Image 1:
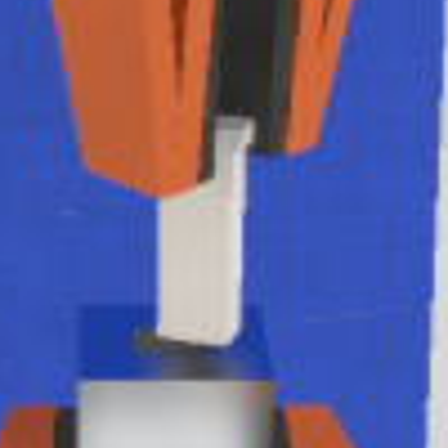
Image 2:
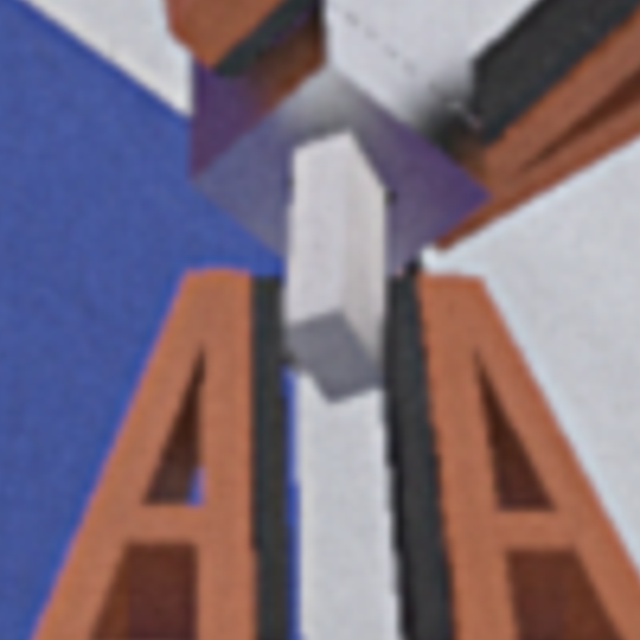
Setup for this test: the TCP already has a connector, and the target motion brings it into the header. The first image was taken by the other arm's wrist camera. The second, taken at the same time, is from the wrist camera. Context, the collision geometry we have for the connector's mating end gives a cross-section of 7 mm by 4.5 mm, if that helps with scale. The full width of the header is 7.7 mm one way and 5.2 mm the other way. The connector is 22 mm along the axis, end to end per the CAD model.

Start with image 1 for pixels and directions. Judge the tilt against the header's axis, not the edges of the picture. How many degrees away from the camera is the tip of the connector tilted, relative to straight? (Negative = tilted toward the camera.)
-6°
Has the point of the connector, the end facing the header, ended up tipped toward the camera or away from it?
Toward the camera
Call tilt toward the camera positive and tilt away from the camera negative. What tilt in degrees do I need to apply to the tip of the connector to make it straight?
-6°
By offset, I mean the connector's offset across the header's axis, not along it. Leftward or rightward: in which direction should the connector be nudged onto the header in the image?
Leftward
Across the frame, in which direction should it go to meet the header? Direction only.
left
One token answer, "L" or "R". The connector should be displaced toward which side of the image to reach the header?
L
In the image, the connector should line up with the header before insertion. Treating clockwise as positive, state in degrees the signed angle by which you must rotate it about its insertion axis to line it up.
-19°
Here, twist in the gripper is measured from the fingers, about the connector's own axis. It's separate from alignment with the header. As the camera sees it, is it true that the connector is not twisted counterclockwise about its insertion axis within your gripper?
No
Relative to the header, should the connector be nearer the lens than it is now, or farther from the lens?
Farther
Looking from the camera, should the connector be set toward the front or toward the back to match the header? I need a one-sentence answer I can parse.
It should be set toward the back.
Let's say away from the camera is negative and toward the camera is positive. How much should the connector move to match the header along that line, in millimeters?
-2 mm
